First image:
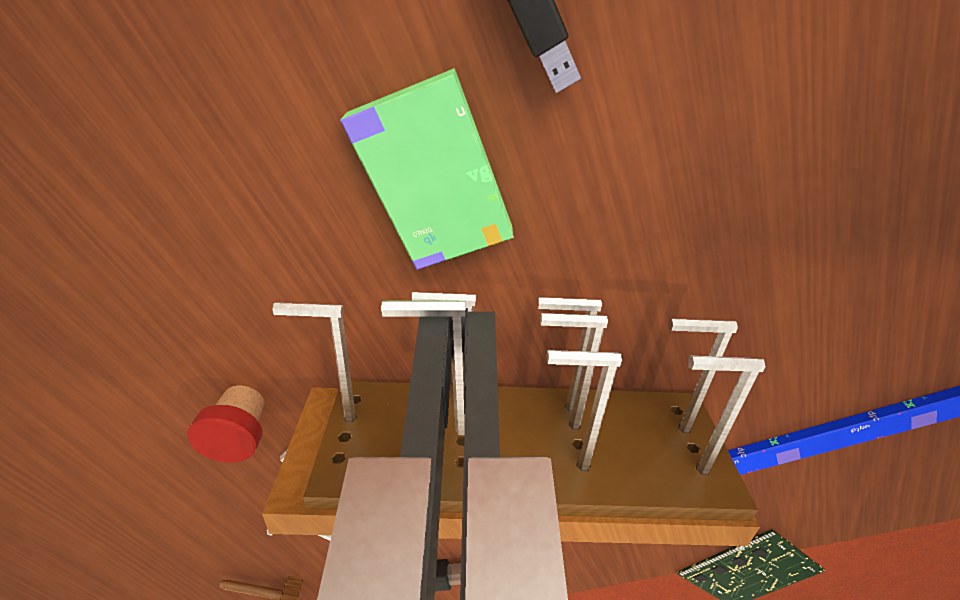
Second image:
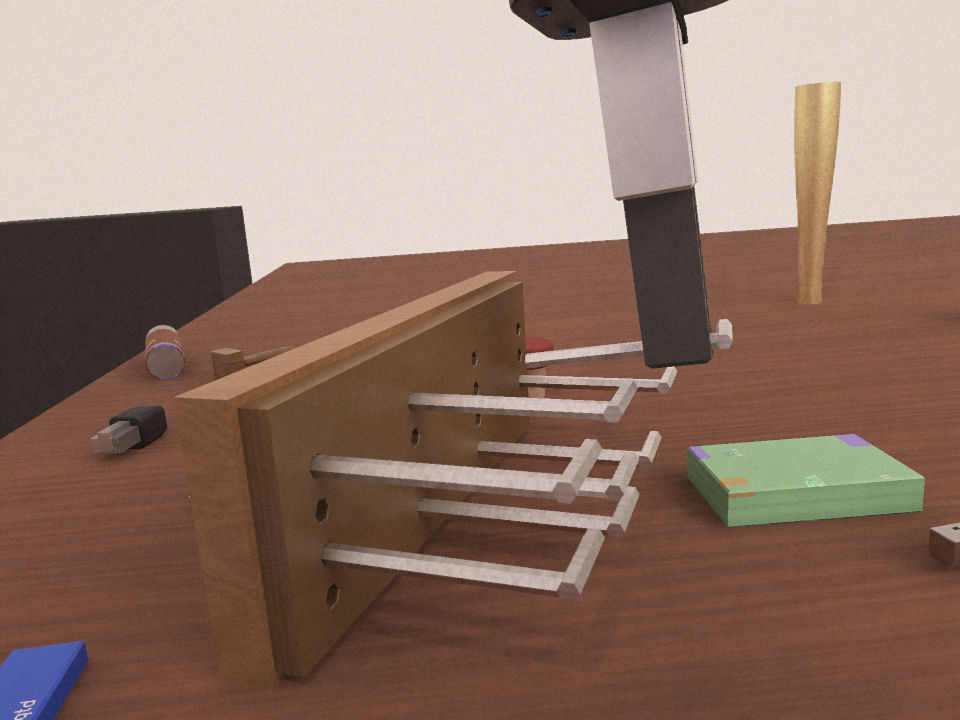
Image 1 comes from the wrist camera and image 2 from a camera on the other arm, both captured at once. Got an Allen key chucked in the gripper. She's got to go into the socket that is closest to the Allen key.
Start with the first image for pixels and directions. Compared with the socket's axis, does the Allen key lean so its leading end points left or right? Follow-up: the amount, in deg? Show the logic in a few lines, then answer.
Leading end at [461, 430]
50 mm back along its center line: [457, 333]
If it were straight, that would be at [467, 320]
The difference has a component of 8.4 px left
At about 3.3 px/mm, that's 8.4 / 3.3 = 2.5 mm
Its rear end leans asin(2.5 / 50) = 3° that way, so its leading end points right
Answer: right, 3°

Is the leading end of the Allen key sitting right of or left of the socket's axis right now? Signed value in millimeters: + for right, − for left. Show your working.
Leading end at [461, 430], socket at [462, 461]
Gap along the axis ≈ 17.4 mm
Pushed straight in, it lands at [460, 461]
Its miss has a component of 1.5 px left
Scale that way ≈ 2.6 px/mm
Offset = 1.5 / 2.6 = 0.6 mm
Answer: -0.6

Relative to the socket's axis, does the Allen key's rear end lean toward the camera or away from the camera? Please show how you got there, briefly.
If it were straight, the Allen key would be seen about 41° from end-on
It's seen about 34° from end-on
Its rear end leans 41 - 34 = 7° toward the camera, so its leading end points away from the camera
Answer: toward

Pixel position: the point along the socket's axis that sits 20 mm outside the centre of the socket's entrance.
[463, 426]

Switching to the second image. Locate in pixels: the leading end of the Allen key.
[526, 360]

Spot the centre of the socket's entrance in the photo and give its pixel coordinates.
[474, 359]

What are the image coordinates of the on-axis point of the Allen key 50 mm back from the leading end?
[688, 343]

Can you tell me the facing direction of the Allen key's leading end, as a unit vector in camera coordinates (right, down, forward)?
[-0.94, 0.10, 0.33]

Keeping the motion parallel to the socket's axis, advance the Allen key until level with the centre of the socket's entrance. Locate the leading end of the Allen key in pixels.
[475, 359]

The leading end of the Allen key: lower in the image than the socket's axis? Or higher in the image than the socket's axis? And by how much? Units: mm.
lower, 0.2 mm
